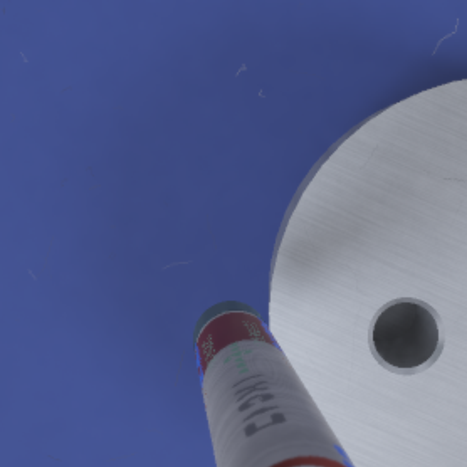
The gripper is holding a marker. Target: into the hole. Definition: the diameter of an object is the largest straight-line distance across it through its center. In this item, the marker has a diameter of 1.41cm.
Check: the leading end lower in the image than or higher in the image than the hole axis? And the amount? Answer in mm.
higher, 6 mm

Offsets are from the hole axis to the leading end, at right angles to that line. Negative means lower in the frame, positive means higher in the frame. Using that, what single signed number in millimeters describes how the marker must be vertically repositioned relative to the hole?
-6 mm

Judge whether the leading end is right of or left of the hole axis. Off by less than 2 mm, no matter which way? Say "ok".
left

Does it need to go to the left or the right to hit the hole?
right

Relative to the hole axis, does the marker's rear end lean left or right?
right

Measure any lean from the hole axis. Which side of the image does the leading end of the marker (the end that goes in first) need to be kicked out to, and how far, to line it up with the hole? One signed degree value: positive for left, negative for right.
-6°

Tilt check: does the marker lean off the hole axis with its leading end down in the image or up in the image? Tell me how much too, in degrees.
up, 1°
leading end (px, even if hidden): (230, 337)
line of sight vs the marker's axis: 11°
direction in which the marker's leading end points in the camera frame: [-0.13, -0.02, 0.99]

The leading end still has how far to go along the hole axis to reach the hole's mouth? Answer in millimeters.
Hard to tell when looking along the axis: about 26 to 51 mm. A side view would help.
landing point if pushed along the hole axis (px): (235, 309)
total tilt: 6°
